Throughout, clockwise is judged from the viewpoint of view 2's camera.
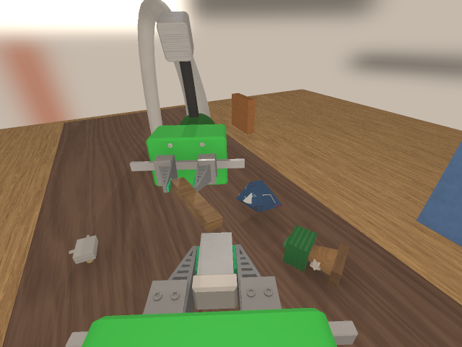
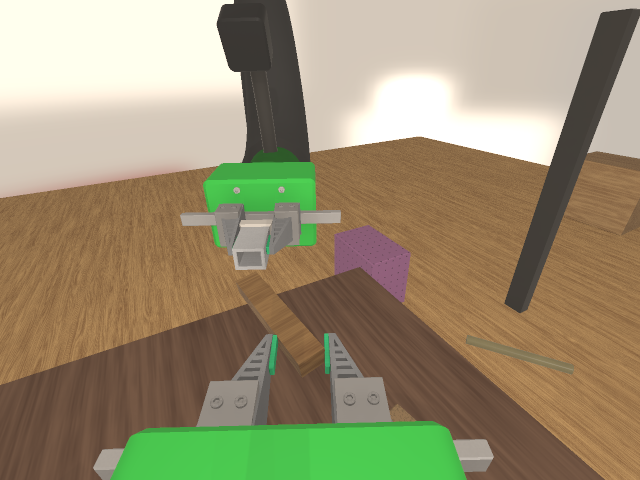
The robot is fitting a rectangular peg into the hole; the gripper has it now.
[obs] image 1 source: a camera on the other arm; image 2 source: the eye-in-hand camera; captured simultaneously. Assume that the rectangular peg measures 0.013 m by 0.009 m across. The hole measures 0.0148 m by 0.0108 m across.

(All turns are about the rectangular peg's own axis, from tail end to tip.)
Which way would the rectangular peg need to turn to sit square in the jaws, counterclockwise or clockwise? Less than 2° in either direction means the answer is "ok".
clockwise
